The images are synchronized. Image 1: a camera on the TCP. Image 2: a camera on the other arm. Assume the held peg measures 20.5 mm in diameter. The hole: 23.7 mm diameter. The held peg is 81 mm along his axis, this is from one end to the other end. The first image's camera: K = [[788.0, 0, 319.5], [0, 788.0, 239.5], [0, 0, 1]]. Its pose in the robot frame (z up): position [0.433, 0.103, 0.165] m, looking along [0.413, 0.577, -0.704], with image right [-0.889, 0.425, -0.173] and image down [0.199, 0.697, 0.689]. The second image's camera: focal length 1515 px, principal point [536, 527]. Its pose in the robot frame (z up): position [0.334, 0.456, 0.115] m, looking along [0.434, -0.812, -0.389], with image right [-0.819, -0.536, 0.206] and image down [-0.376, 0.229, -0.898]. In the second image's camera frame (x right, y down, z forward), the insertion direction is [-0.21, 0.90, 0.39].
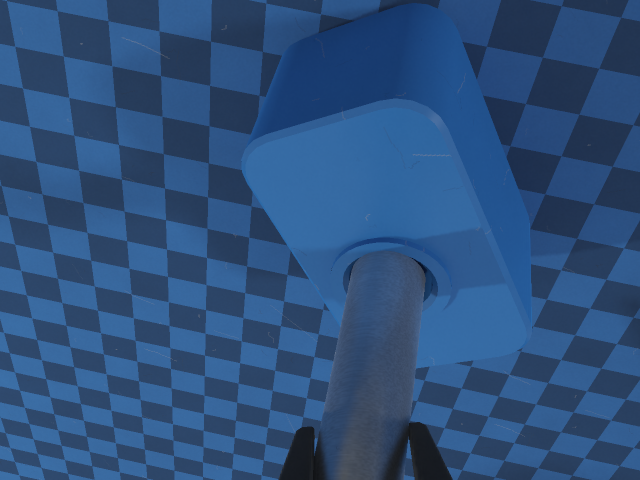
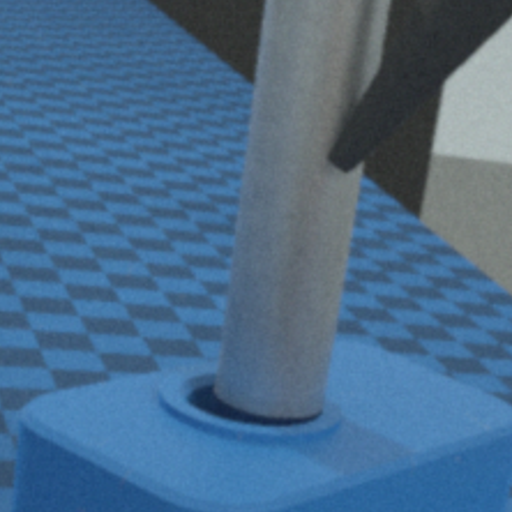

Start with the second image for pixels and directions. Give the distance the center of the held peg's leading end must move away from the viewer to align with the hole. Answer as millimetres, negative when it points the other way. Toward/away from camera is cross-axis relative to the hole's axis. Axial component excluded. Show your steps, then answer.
The second image: tip at [269, 397], hole at [251, 399]
The first image: tip at [388, 277], hole at [389, 286]
Let g be the gap along the axis, d the offset away from the second image's camera, and s the offset to the right in the second image
s ≈ 3.2 mm
In the second image it looks 0.9 mm out along the axis: 0.94 g + 0.34 d = 0.9
In the first image it looks -0.8 mm across the axis (right is positive): -0.93 d + 0.38 s = -0.8
Solving: g = 0.2 mm, d = 2.2 mm
Answer: -2.2
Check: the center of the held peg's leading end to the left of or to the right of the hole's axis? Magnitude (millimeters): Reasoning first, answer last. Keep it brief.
Tip at [269, 397], hole at [251, 399]
Gap along the axis ≈ 0.1 mm
Pushed straight in, it lands at [269, 397]
Its miss has a component of 17.2 px to the right
Scale that way ≈ 5.41 px/mm
Offset = 17.2 / 5.41 = 3.2 mm
Answer: 3.2 mm right
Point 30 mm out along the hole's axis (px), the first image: [376, 372]
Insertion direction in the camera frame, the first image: [0.17, -0.69, 0.70]
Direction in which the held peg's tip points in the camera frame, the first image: [0.17, -0.69, 0.70]
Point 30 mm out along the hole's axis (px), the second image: [274, 243]
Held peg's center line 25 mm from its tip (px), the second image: [288, 269]
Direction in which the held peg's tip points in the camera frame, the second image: [-0.21, 0.90, 0.39]
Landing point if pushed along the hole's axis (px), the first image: [388, 276]
